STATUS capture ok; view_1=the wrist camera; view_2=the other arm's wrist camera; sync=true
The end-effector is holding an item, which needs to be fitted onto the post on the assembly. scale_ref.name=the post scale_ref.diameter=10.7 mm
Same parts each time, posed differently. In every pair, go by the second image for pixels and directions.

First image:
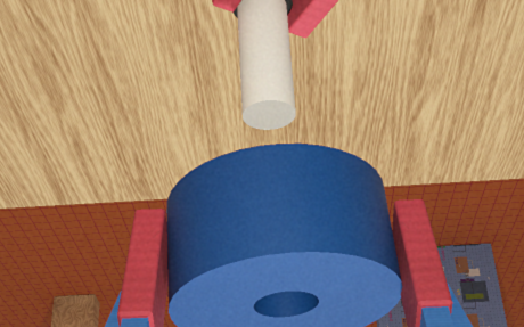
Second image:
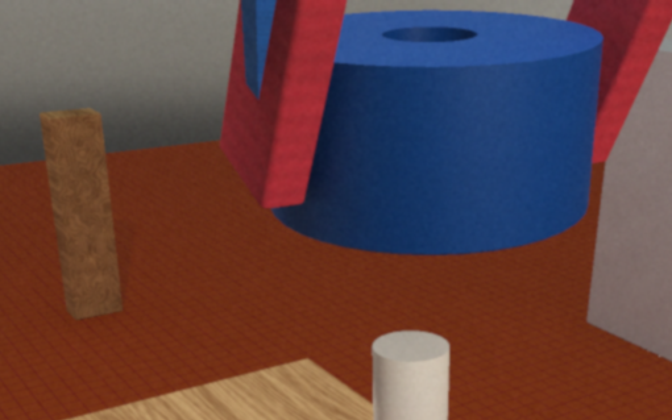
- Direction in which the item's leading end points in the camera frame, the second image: [0.01, 0.87, 0.48]
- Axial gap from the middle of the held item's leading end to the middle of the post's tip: 21.6 mm

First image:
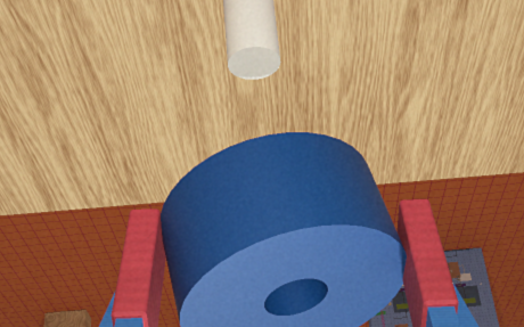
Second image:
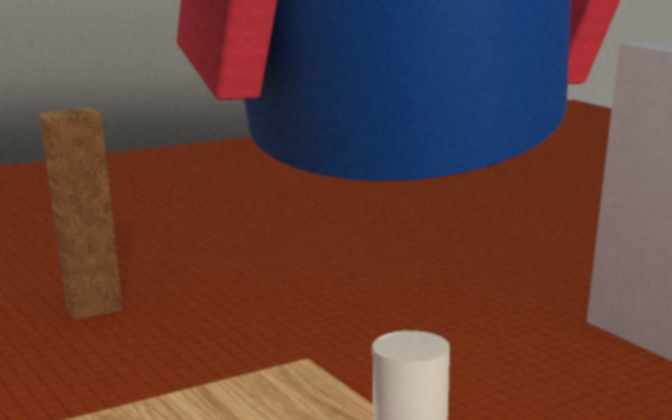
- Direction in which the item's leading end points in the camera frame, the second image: [0.07, 0.78, 0.62]
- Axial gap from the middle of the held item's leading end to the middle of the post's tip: 31.8 mm

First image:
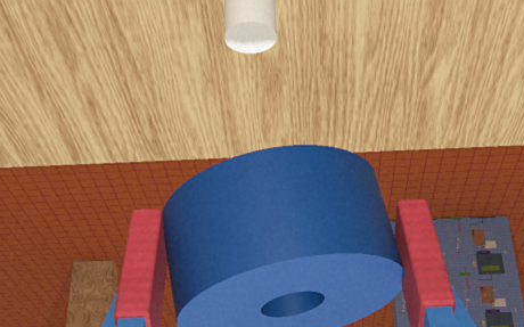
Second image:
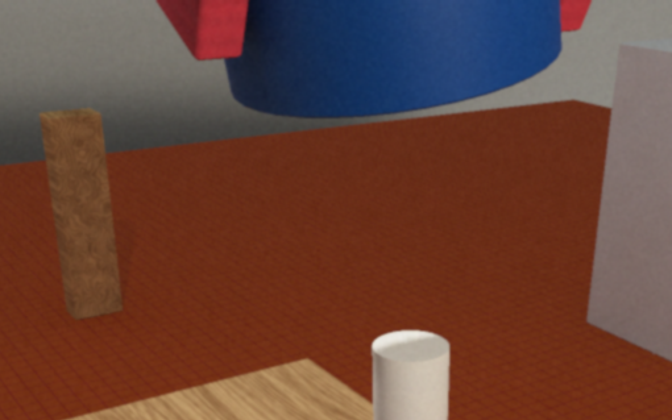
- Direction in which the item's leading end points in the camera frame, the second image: [0.13, 0.84, 0.53]
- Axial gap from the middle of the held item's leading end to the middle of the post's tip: 37.5 mm

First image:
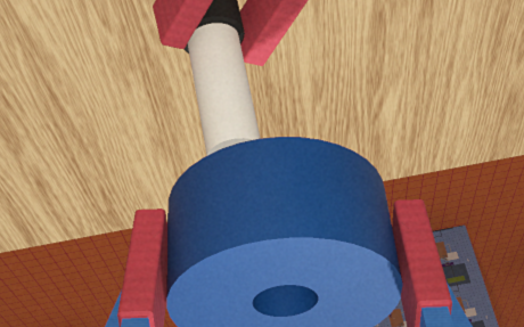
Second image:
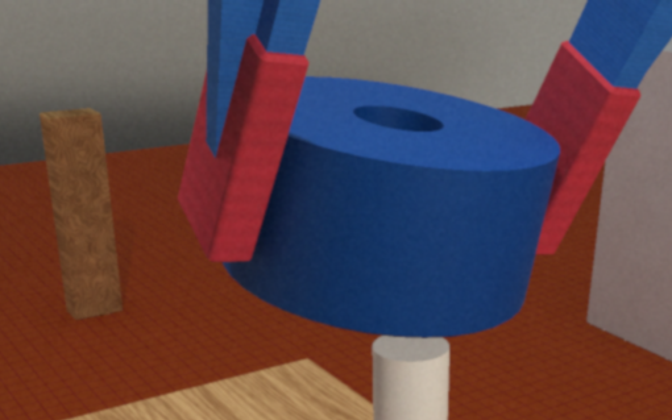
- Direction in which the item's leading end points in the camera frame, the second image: [-0.16, 0.87, 0.48]
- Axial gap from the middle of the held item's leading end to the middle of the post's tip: 12.2 mm

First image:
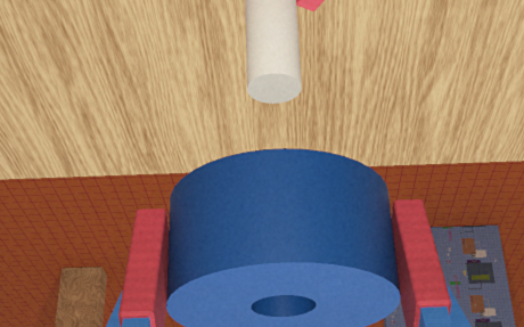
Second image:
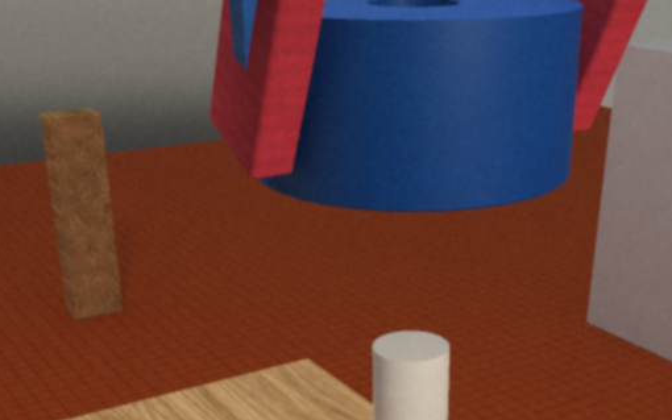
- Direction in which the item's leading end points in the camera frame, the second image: [0.00, 0.89, 0.45]
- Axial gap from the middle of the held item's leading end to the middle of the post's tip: 24.6 mm
